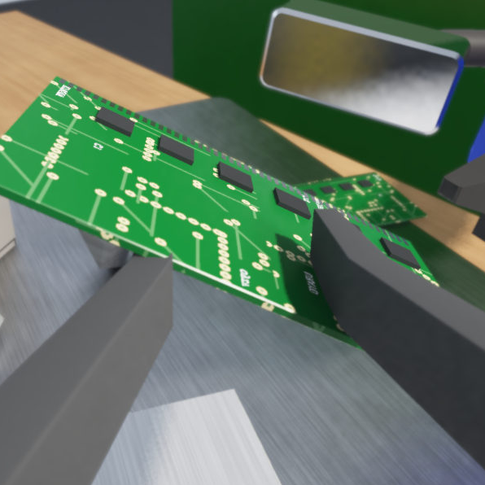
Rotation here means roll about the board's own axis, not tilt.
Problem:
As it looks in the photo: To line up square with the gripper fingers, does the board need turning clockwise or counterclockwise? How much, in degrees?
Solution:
Counterclockwise, 25 deg
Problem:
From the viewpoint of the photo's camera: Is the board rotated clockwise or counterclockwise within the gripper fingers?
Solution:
Clockwise
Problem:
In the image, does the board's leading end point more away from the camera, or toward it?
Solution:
Away
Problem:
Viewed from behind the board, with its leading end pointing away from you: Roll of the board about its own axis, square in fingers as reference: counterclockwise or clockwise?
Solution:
Clockwise
